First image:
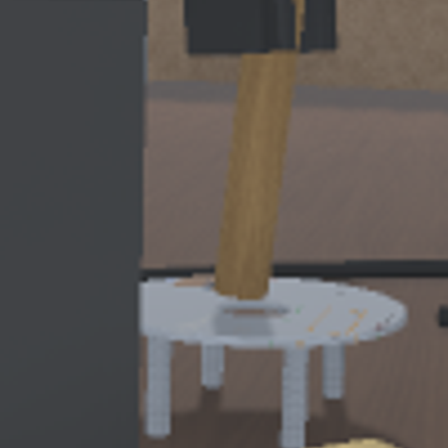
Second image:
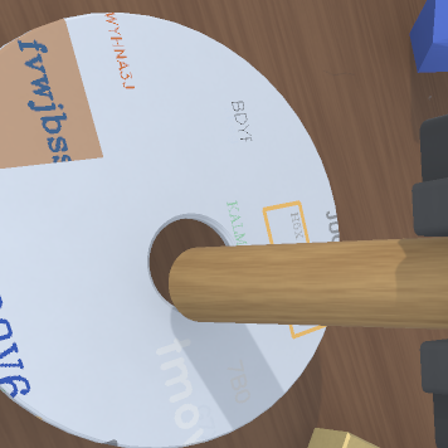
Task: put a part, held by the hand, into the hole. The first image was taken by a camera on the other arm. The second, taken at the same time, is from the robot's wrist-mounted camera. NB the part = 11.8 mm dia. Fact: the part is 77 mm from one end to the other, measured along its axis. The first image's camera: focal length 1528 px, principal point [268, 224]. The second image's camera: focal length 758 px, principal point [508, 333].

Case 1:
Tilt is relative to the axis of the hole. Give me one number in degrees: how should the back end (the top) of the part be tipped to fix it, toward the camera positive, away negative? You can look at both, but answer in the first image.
-3.6°
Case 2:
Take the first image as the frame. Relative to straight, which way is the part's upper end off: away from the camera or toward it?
Its upper end is off toward the camera.
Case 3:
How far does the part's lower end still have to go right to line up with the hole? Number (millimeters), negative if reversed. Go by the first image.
3.2
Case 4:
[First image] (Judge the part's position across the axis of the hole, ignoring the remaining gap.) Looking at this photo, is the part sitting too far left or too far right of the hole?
It's sitting too far left.
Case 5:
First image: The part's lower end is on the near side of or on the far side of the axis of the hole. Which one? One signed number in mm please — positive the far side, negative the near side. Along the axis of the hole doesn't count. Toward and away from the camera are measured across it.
-2.1
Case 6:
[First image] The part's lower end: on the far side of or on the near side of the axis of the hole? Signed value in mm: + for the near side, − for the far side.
2.1
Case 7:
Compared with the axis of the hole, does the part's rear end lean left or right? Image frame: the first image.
Right
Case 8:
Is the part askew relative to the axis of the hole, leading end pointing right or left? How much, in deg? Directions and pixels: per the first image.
Left, 5.2 deg
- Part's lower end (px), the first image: [240, 292]
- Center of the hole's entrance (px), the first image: [254, 308]
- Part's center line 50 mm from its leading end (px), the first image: [268, 61]
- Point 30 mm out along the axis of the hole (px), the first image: [258, 171]
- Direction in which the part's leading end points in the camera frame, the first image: [-0.12, 0.97, 0.21]
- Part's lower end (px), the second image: [201, 284]
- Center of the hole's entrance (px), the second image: [196, 265]
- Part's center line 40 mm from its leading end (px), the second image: [405, 283]
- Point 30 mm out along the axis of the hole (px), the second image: [320, 257]
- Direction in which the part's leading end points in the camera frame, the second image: [-0.87, -0.03, 0.49]
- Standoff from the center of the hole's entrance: 3.9 mm
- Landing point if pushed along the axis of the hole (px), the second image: [187, 285]
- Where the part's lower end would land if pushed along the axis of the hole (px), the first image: [239, 310]
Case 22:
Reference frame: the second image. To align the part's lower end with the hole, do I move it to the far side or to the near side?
Far side
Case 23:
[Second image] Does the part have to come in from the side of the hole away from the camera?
No
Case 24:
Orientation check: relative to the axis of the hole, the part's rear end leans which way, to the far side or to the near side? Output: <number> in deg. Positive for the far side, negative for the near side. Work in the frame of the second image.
6.2
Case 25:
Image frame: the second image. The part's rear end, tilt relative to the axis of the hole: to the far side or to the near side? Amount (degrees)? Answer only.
Far side, 6.2 deg
